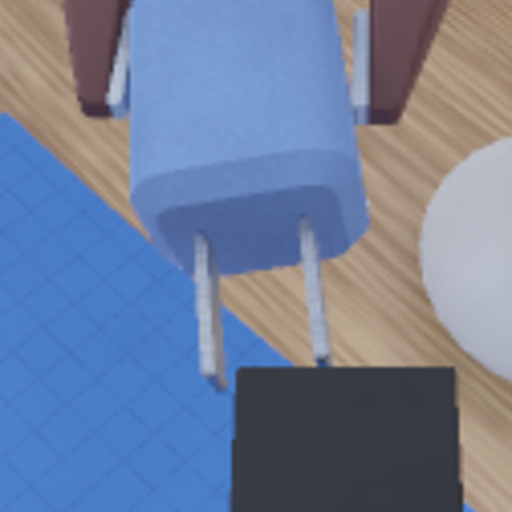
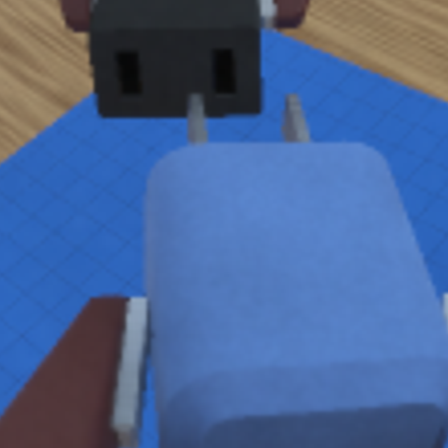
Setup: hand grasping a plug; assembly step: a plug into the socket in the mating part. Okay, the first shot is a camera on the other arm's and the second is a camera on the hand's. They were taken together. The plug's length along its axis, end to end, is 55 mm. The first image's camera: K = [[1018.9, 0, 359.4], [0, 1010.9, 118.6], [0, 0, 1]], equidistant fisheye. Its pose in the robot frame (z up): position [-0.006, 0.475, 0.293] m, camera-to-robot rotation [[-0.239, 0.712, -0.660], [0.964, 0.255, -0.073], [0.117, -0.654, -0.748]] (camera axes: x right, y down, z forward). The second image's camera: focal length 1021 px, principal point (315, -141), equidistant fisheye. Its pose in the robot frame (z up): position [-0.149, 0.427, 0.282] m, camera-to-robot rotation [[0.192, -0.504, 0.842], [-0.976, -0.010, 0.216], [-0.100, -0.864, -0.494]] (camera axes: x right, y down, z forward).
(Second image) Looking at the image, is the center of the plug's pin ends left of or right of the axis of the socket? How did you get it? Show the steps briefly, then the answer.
Leading end at (241, 110), socket at (176, 74)
Gap along the axis ≈ 3.2 mm
Pushed straight in, it lands at (241, 96)
Its miss has a component of 66.6 px right
Scale that way ≈ 7.48 px/mm
Offset = 66.6 / 7.48 = 8.9 mm
Answer: Right
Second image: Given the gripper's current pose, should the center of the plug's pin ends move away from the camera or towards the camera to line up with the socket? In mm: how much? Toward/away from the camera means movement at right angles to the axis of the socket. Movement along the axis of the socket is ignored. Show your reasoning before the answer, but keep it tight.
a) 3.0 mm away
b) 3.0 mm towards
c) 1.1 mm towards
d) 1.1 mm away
The second image: leading end at (241, 110), socket at (176, 74)
The first image: leading end at (269, 377), socket at (346, 392)
Let g be the gap along the axis, d the offset away from the second image's camera, and s the offset to the right in the second image
s ≈ 8.9 mm
In the second image it looks 3.9 mm out along the axis: 0.59 g + 0.8 d - 0.04 s = 3.9
In the first image it looks 1.7 mm out along the axis: 0.94 g - 0.35 d - 0.03 s = 1.7
Solving: g = 3.2 mm, d = 3.0 mm
Answer: b
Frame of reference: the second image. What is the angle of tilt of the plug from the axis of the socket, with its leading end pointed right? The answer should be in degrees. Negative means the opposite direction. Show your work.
Leading end at (241, 110)
50 mm back along its center line: (307, 421)
If it were straight, that would be at (244, 426)
The difference has a component of 62.9 px right
At about 10.54 px/mm, that's 62.9 / 10.54 = 6.0 mm
Its rear end leans asin(6.0 / 50) = 7° that way, so its leading end points left
Answer: -7
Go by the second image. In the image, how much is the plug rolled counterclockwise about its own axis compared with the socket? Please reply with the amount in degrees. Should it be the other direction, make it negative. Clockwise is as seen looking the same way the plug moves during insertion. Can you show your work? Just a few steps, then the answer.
Across its leading end, its midline runs from (188, 110) to (294, 110)
Matched to the socket, that would run from (188, 115) to (294, 105)
So it's rolled about 7° clockwise
Answer: -7
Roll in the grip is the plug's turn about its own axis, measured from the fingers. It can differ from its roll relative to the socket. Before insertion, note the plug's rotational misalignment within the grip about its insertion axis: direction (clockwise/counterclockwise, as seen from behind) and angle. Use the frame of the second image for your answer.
Clockwise, 7°
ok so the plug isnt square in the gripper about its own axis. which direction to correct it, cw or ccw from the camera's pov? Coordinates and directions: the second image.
ccw
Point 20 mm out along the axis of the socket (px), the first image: (345, 233)
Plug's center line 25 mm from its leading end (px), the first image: (252, 192)
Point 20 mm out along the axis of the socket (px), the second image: (167, 174)
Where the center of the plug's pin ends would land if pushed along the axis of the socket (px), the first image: (268, 403)
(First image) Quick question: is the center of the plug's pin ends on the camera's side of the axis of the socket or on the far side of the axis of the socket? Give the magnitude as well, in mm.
4.2 mm to the far side
